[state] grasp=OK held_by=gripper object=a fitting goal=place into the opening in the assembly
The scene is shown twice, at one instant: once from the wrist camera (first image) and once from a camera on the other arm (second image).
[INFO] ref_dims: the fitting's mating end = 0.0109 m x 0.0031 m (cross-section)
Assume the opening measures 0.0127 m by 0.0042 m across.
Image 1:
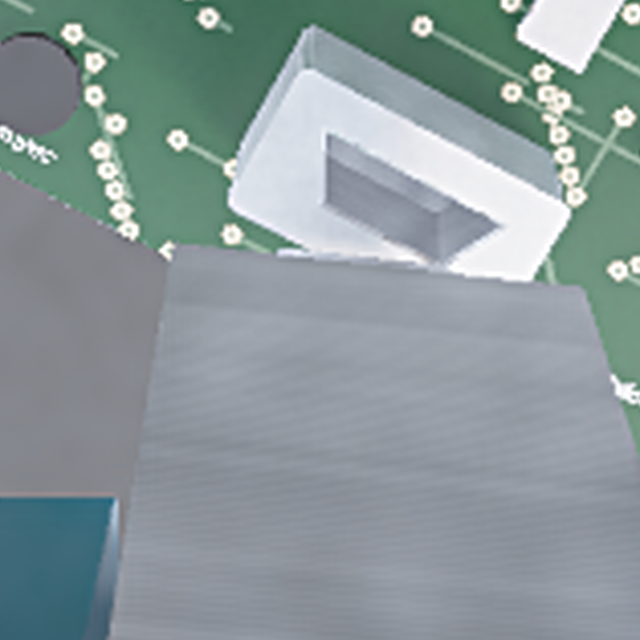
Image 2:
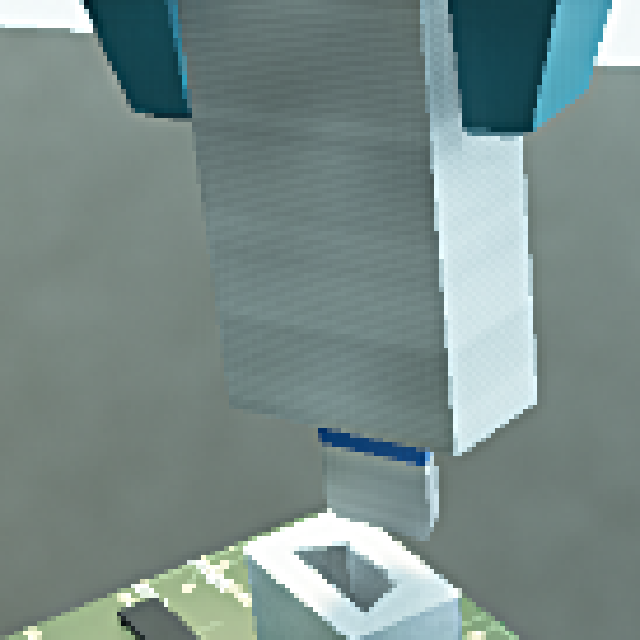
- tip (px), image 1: (362, 276)
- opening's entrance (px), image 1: (398, 207)
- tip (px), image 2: (391, 522)
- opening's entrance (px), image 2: (348, 570)
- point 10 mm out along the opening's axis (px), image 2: (336, 462)
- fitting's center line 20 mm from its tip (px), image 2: (368, 288)
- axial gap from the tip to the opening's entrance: 2.9 mm
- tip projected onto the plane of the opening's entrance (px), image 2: (394, 553)
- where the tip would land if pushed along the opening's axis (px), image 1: (362, 260)
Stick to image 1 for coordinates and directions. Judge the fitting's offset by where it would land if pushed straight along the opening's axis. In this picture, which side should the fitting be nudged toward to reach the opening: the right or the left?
It should be nudged toward the right.
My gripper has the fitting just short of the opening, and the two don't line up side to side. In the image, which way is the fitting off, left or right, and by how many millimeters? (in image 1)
Left, 2.3 mm
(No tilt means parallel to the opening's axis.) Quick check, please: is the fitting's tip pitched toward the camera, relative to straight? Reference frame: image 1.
Yes
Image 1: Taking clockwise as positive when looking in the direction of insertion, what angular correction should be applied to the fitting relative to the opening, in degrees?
22°
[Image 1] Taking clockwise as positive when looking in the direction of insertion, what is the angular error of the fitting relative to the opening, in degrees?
-22°
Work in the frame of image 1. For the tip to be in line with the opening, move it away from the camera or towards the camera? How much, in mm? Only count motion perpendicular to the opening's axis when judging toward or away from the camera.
3.5 mm towards
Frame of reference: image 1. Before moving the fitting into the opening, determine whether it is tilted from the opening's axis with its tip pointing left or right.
left
